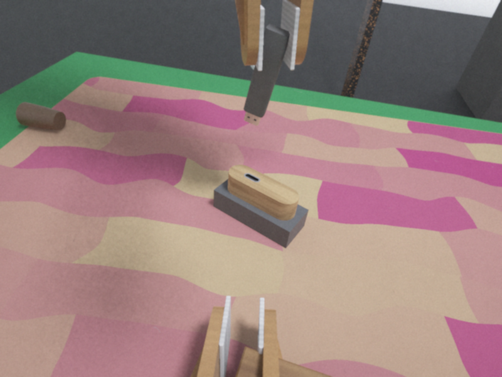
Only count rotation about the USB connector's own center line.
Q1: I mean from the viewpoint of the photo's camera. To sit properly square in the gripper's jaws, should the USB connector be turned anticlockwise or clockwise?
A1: Anticlockwise

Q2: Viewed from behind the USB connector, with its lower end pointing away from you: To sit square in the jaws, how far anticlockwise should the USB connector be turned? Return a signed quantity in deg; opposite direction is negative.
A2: 28

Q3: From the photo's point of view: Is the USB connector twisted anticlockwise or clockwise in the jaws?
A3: Clockwise
